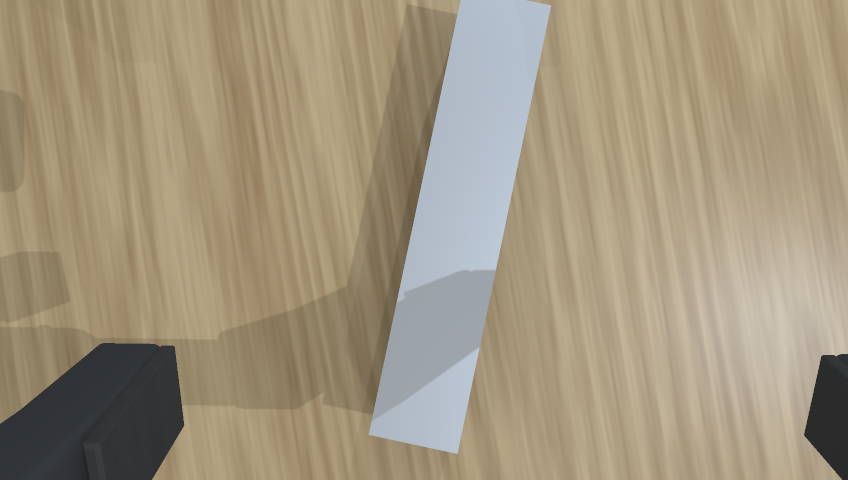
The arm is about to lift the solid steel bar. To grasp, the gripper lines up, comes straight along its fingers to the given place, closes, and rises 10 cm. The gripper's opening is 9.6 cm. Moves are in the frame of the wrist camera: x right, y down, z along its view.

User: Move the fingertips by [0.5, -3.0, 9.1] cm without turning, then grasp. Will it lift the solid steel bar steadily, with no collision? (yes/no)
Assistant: yes

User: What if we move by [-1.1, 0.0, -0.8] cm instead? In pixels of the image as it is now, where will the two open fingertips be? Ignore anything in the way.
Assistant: [84, 397] and [768, 408]

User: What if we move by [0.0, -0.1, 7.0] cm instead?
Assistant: [278, 323] and [654, 328]
